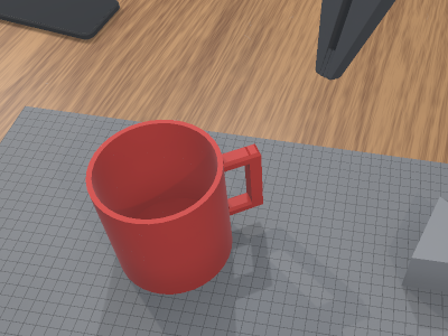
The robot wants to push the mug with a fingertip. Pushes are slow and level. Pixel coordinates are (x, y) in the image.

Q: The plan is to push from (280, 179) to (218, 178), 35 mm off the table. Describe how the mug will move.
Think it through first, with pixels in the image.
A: In the image, it goes mostly left.
The center of mass is at (176, 211).
The push's line passes above the center of mass.
Pushing left, above the center of mass, turns it counterclockwise.
Answer: It slides, and turns counterclockwise by about 15° (seen from above).
